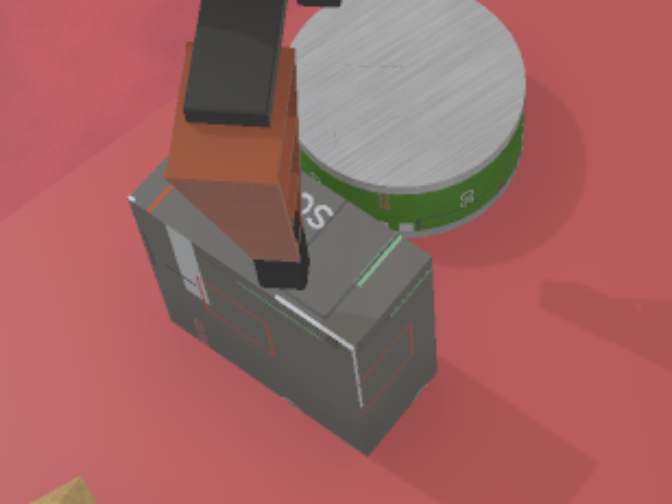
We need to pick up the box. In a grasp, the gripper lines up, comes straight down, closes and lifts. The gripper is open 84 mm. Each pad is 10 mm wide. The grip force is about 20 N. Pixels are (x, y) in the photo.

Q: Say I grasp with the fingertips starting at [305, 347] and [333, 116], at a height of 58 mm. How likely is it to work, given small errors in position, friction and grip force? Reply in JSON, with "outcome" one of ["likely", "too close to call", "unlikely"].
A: {"outcome": "unlikely"}
